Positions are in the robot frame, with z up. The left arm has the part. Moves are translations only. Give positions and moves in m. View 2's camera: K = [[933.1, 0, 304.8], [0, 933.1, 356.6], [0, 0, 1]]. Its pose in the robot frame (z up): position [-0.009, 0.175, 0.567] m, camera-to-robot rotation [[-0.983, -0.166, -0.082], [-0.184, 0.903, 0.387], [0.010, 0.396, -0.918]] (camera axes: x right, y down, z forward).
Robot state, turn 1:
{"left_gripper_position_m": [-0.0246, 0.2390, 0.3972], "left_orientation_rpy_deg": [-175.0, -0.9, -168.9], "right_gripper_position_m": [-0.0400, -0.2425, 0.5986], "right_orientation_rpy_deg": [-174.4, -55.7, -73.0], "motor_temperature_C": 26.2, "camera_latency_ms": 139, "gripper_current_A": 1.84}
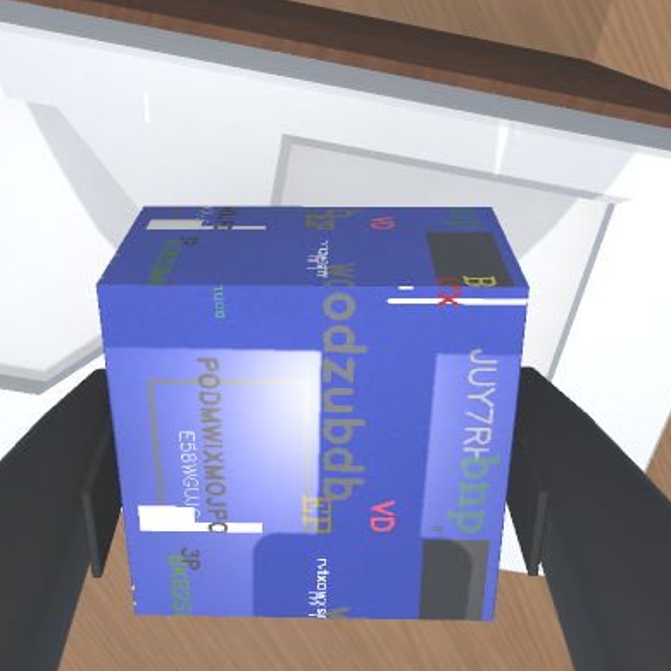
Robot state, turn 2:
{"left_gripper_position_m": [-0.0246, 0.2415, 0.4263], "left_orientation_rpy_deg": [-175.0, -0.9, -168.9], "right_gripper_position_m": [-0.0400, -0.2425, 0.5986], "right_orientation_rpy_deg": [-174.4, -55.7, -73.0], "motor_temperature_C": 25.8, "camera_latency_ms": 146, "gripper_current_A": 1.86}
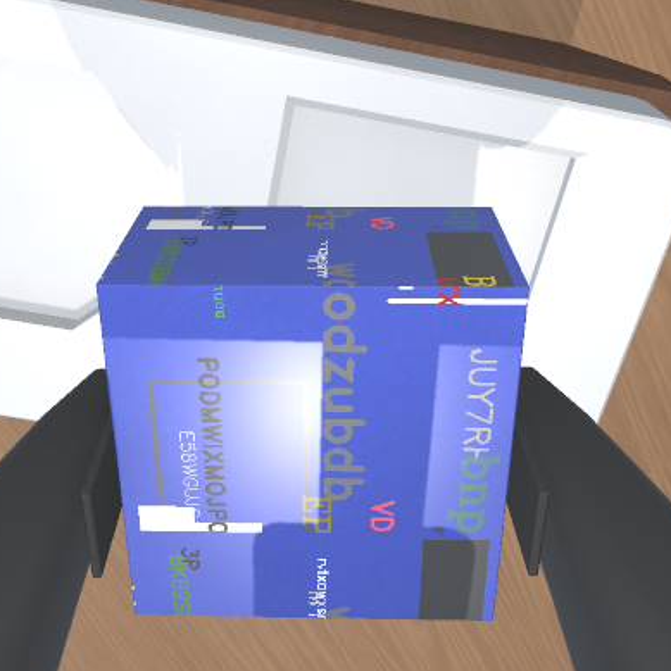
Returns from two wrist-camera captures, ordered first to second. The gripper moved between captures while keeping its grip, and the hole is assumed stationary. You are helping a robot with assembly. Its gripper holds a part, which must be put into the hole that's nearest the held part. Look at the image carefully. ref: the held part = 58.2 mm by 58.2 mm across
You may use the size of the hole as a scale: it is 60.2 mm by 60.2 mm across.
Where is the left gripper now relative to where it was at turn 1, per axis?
[0.0000, 0.0025, 0.0291]
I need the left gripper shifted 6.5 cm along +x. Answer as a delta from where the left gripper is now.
[0.0650, 0.0000, 0.0000]
